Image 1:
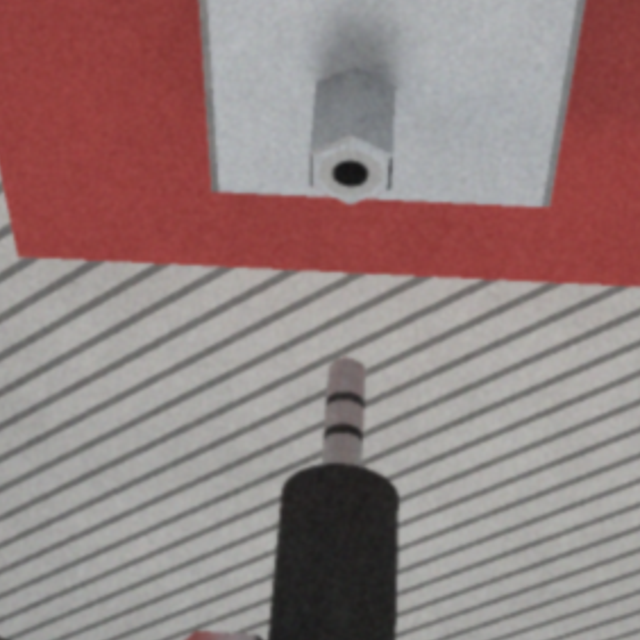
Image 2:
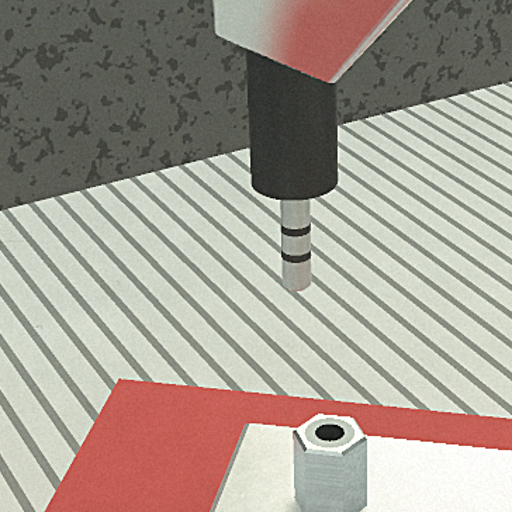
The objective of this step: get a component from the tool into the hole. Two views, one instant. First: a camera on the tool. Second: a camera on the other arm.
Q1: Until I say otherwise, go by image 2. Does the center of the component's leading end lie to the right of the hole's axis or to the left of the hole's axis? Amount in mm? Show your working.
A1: Leading end at (297, 286), hole at (329, 432)
Gap along the axis ≈ 21.8 mm
Pushed straight in, it lands at (300, 433)
Its miss has a component of 28.9 px to the left
Scale that way ≈ 7.8 px/mm
Offset = 28.9 / 7.8 = 3.7 mm
Answer: Left, 3.7 mm
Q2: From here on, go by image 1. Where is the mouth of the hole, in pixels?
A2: (350, 173)
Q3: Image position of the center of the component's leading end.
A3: (347, 366)
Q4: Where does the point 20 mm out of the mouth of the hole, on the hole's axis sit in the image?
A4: (341, 325)
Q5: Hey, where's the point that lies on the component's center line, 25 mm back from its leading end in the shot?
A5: (333, 617)
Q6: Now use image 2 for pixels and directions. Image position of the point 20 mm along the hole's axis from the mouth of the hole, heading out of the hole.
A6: (328, 298)
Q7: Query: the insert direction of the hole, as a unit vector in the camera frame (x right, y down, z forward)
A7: [0.05, 0.86, 0.51]
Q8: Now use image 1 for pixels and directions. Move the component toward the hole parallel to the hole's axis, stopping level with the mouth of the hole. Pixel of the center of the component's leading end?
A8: (356, 199)
